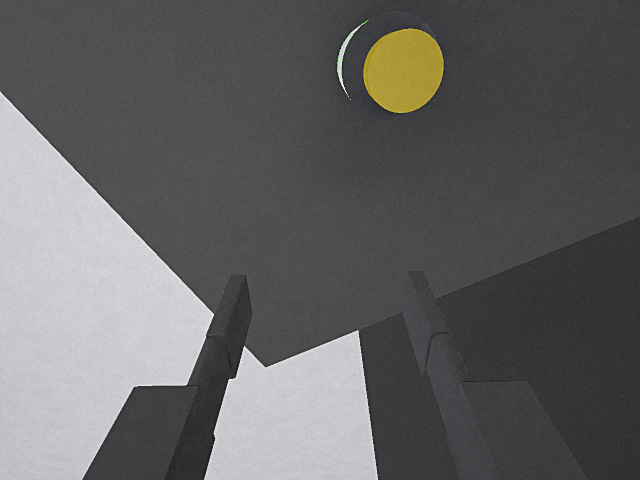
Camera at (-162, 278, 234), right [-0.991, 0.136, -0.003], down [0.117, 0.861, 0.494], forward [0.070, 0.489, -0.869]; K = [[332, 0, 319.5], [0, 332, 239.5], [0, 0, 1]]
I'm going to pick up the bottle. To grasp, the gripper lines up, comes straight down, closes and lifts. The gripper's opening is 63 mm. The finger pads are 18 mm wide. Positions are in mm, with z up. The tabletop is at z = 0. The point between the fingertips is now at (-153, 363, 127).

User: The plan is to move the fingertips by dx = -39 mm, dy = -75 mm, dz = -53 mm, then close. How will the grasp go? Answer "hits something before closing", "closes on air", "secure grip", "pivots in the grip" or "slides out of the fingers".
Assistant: secure grip
